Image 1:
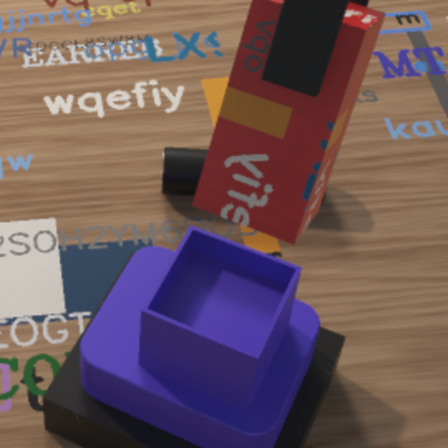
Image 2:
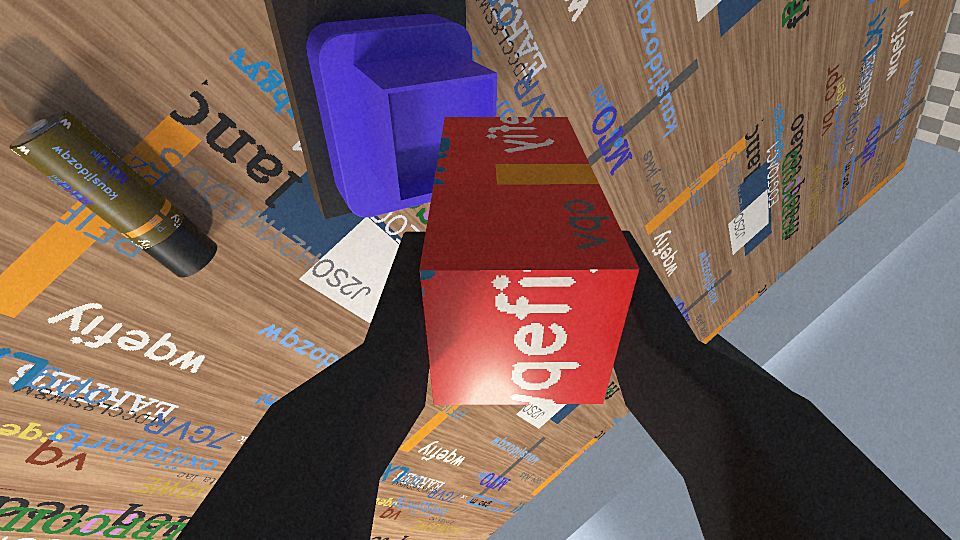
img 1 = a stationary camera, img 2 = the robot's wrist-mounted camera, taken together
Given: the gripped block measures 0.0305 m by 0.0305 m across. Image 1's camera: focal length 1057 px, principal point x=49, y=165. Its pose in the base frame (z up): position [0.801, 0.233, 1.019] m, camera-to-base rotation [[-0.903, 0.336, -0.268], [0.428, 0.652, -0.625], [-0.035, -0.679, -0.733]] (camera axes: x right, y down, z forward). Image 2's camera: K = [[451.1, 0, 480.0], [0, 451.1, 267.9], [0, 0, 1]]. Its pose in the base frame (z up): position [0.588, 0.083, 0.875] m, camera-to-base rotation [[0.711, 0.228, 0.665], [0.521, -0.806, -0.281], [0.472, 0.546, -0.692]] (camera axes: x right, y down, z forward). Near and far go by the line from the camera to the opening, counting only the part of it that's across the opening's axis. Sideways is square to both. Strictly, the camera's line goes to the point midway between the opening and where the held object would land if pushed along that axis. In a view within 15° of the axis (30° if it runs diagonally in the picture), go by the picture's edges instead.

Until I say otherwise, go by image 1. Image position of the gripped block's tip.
x=256, y=208
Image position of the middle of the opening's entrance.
x=222, y=288
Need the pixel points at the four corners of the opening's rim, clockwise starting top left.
x=192, y=229, x=296, y=268, x=255, y=353, x=146, y=308
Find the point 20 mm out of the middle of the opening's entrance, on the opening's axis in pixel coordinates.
x=228, y=250
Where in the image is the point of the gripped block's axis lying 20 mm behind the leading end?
x=276, y=147
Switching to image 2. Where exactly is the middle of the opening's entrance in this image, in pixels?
x=445, y=140
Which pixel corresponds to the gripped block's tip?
x=504, y=173
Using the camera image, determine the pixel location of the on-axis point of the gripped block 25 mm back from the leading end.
x=509, y=221
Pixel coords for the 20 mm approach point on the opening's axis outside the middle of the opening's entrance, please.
x=472, y=163
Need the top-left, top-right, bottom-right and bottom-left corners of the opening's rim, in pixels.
x=387, y=93, x=493, y=77, x=491, y=178, x=400, y=200
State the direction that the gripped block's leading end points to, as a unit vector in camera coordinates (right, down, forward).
[-0.01, -0.61, 0.80]
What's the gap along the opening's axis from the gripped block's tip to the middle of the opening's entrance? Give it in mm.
41 mm
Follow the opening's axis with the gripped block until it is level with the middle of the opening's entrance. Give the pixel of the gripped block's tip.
x=440, y=123
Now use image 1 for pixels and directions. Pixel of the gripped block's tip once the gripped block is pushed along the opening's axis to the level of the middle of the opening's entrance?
x=242, y=292
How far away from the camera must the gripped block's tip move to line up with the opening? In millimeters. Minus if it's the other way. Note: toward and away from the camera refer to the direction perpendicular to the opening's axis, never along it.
0
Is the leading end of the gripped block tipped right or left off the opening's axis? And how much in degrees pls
8 deg left
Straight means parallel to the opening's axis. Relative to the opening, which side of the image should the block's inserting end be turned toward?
Right
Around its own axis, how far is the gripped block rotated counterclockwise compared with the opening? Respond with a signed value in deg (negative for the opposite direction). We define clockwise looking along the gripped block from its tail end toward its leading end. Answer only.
0
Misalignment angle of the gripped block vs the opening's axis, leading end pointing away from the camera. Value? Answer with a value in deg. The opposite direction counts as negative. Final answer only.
-27
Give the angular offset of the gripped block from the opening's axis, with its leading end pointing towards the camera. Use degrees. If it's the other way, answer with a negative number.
27
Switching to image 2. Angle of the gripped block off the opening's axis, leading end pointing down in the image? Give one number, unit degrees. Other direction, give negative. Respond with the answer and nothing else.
-18
